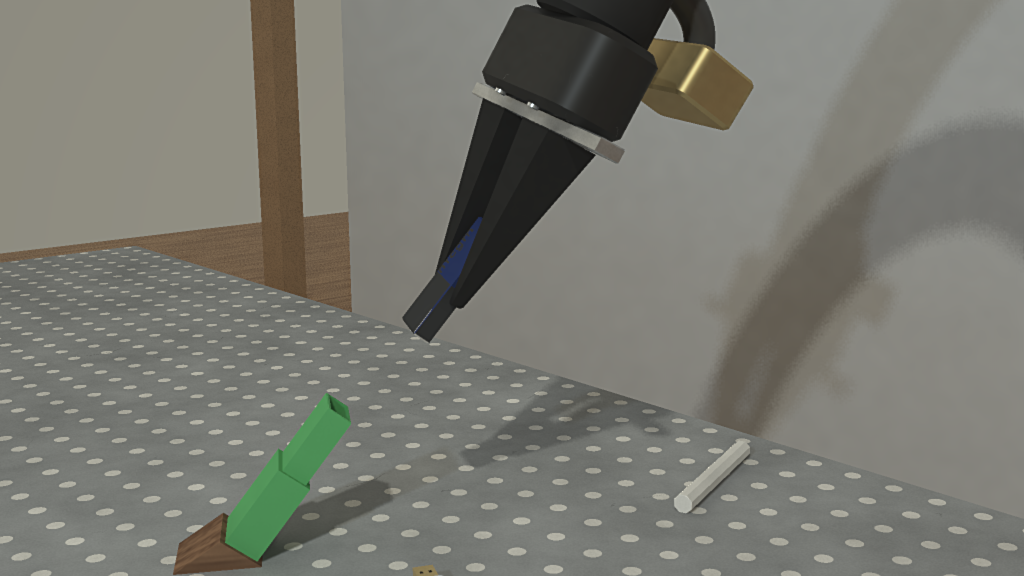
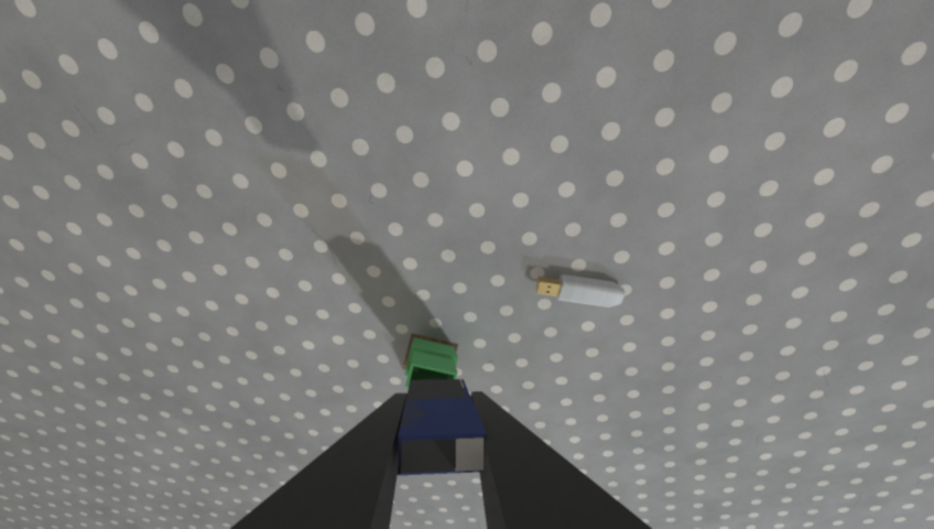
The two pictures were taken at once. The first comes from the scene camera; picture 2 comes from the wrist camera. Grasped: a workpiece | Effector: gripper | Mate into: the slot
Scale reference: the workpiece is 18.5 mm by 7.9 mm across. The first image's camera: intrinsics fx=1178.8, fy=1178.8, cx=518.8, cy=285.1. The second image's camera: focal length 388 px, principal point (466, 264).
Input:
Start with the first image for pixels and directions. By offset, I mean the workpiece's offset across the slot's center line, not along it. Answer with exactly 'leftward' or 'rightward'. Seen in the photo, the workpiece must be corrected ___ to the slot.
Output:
leftward
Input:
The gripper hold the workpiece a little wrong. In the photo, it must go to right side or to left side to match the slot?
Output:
Left side
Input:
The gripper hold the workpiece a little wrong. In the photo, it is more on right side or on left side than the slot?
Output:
Right side
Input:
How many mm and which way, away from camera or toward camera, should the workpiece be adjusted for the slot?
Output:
1.6 mm toward the camera.
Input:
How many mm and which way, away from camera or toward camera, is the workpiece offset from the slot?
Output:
1.6 mm away from the camera.
